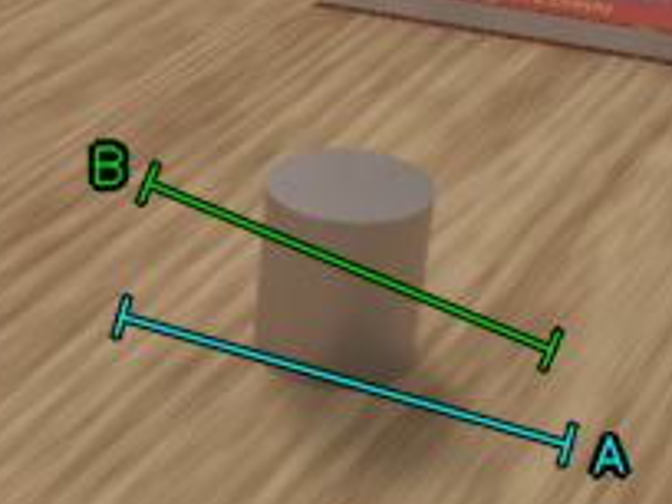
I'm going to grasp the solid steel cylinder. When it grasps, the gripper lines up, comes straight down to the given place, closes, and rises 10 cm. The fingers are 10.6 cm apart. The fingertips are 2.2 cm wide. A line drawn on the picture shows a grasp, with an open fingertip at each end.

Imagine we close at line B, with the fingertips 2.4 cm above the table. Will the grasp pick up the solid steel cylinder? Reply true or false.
true
